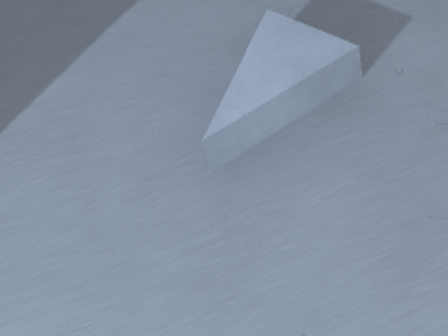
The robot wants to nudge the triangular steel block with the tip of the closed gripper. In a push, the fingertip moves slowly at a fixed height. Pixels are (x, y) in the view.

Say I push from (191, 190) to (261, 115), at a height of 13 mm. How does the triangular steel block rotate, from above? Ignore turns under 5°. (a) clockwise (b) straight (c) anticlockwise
a
